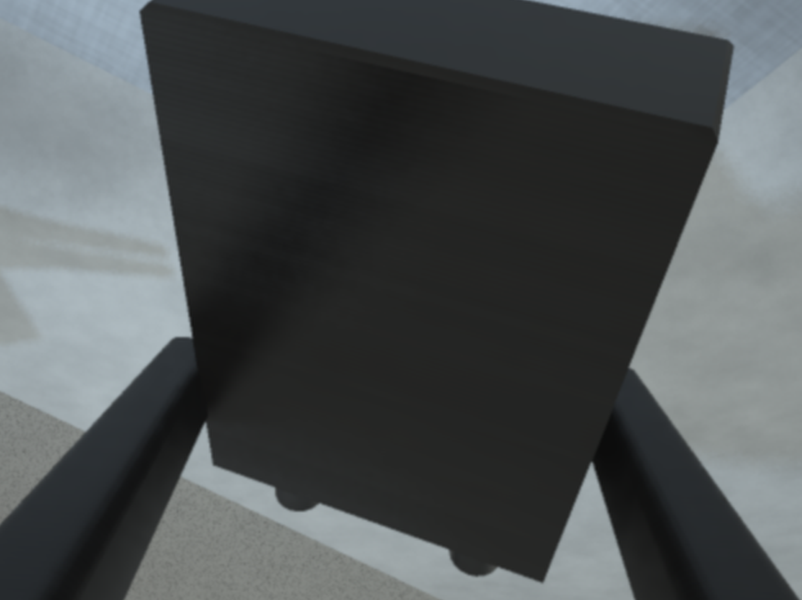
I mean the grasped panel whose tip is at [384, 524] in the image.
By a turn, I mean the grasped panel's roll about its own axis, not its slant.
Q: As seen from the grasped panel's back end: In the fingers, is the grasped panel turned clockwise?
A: yes
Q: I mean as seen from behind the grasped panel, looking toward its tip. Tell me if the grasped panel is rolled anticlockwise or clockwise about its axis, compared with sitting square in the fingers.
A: clockwise
